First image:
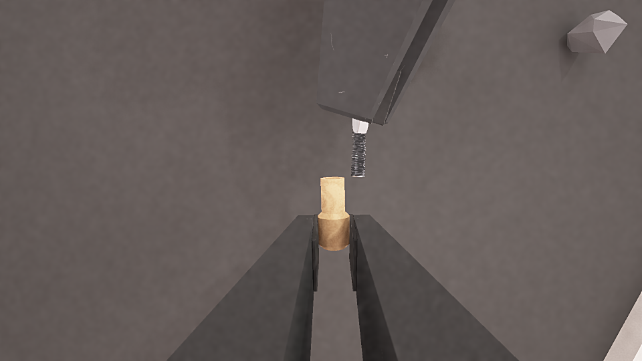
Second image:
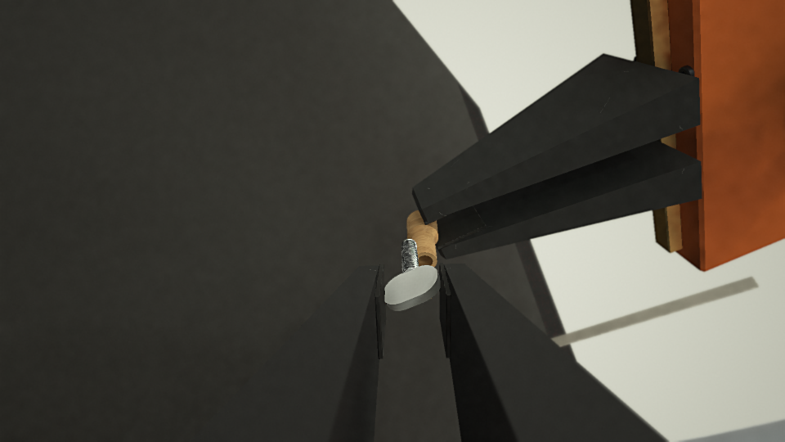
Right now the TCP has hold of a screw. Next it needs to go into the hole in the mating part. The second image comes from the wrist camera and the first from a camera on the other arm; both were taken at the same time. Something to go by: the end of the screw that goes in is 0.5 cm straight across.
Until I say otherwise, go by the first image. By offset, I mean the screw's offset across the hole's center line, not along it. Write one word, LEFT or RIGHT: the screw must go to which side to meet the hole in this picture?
LEFT
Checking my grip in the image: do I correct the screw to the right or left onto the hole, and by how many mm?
Left, 8.6 mm
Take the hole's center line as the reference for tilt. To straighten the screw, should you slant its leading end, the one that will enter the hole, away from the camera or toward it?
toward
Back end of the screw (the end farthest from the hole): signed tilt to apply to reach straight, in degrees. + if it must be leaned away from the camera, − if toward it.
2°
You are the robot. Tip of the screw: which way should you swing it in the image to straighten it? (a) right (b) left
a
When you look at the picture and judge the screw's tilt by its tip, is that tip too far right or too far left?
The tip is too far left.
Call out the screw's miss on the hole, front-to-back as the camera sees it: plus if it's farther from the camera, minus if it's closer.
+2.3 mm
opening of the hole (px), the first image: [332, 178]
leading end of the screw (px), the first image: [357, 176]
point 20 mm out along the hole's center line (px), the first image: [331, 118]
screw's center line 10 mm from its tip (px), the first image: [358, 146]
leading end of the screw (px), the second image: [409, 244]
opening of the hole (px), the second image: [424, 261]
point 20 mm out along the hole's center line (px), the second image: [428, 307]
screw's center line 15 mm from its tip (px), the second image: [411, 275]
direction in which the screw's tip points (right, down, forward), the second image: [0.00, -0.52, 0.85]
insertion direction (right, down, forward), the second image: [0.01, -0.58, 0.82]
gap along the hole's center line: 0.3 mm
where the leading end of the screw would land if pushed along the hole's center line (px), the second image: [409, 244]
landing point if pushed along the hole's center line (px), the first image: [357, 176]
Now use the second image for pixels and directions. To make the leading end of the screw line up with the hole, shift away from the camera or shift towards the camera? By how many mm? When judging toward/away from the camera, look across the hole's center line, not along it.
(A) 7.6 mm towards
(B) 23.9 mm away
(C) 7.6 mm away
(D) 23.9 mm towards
C
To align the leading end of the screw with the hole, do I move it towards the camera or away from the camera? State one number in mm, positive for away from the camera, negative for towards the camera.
7.6
